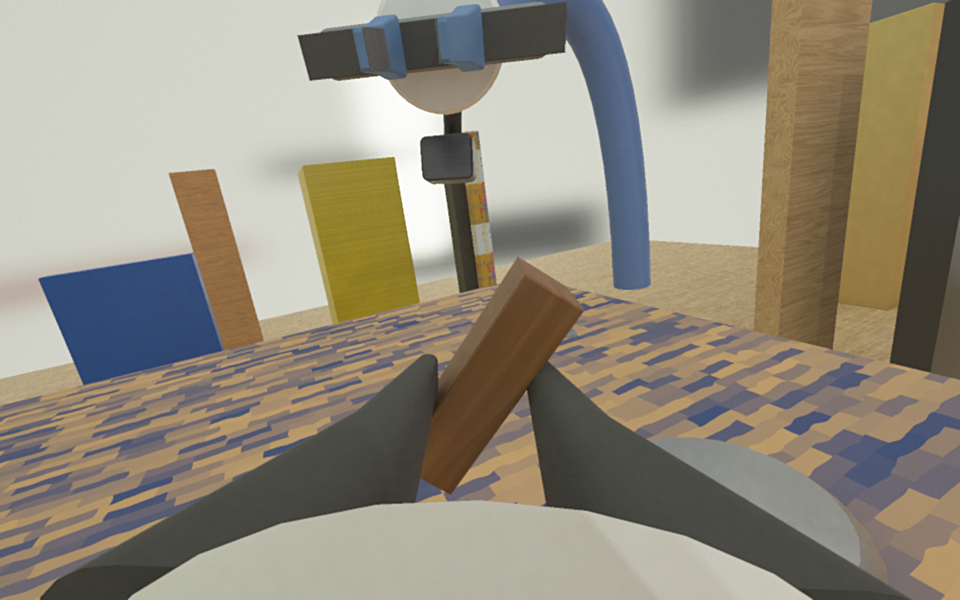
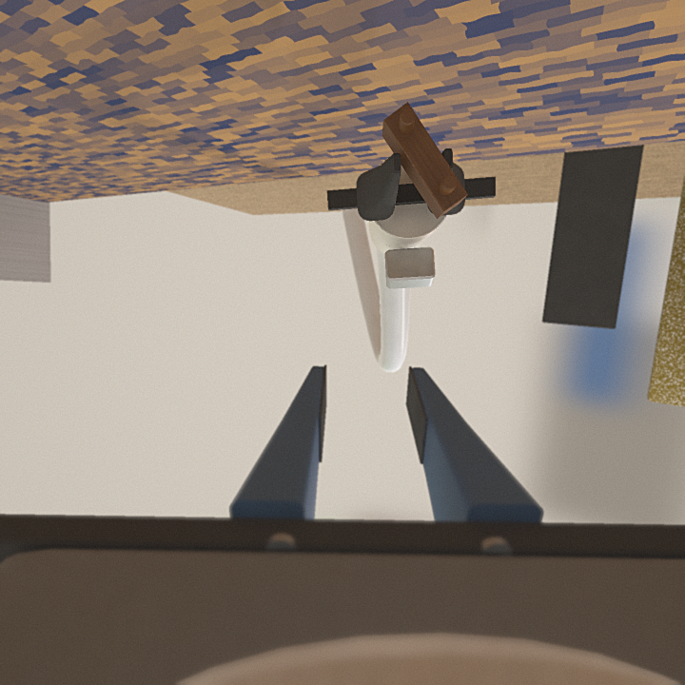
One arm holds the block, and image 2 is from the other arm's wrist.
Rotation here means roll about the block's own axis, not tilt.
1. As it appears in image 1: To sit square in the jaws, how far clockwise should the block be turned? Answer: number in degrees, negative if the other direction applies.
-31
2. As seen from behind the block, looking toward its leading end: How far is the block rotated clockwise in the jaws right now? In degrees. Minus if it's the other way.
31
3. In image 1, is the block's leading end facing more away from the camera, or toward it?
away
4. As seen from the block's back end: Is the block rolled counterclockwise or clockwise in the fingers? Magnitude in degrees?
clockwise, 31 degrees
